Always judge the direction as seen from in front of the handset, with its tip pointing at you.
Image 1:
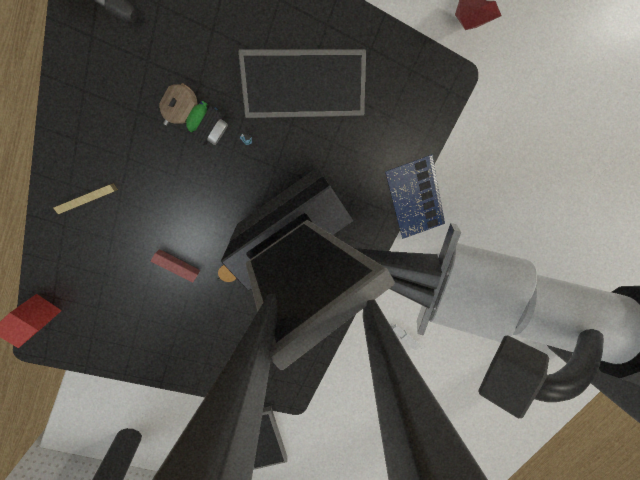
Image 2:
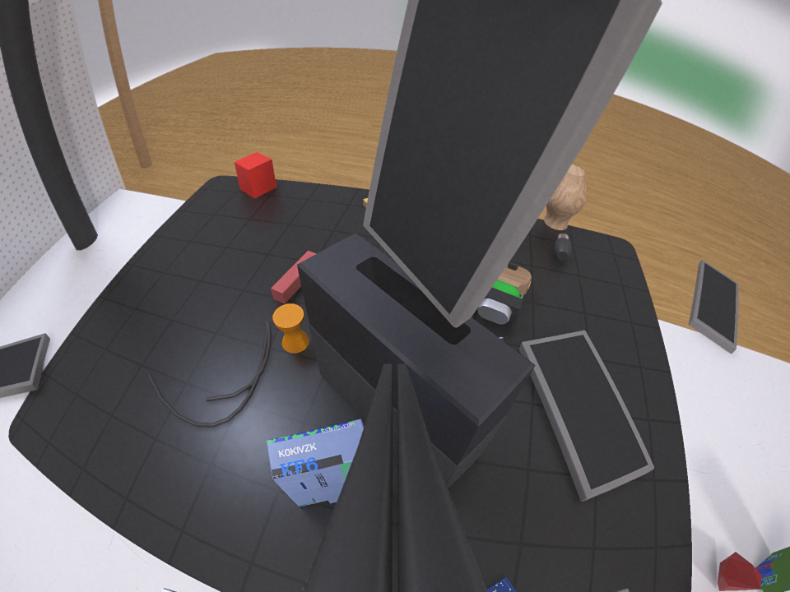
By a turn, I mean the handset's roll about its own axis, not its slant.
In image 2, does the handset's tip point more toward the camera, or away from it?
away
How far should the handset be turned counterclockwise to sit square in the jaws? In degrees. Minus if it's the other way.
32
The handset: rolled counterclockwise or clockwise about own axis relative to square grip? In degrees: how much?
clockwise, 32 deg
